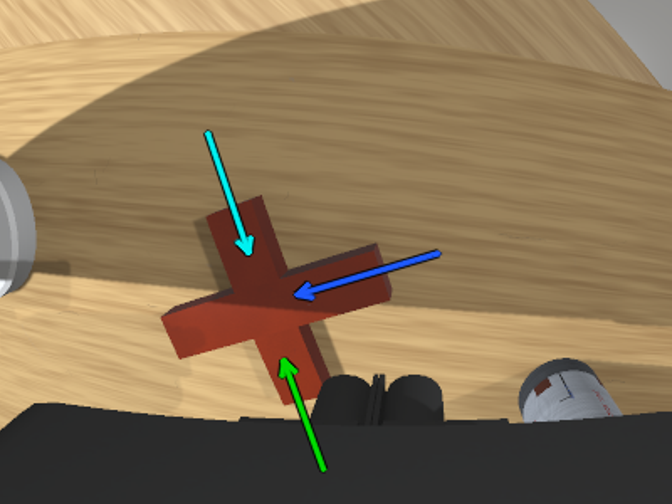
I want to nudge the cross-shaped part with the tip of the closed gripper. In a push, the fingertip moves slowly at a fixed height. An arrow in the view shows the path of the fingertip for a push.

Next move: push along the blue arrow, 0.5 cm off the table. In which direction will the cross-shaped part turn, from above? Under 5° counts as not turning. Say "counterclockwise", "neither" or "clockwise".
neither
